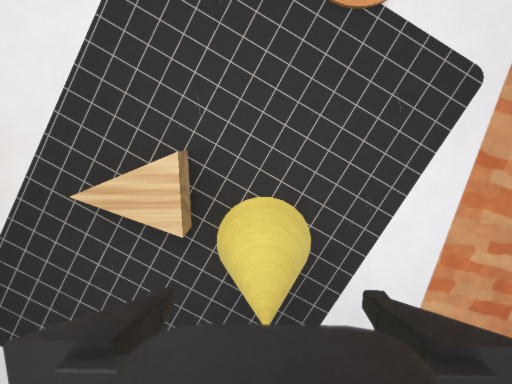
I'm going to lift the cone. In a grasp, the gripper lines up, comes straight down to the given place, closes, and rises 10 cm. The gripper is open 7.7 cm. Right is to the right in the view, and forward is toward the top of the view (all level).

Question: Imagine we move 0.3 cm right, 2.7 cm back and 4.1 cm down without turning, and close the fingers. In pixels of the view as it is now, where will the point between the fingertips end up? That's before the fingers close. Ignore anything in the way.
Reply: (270, 303)

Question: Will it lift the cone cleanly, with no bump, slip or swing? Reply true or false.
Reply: true

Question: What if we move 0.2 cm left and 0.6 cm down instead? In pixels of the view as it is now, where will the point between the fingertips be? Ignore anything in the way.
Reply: (261, 291)
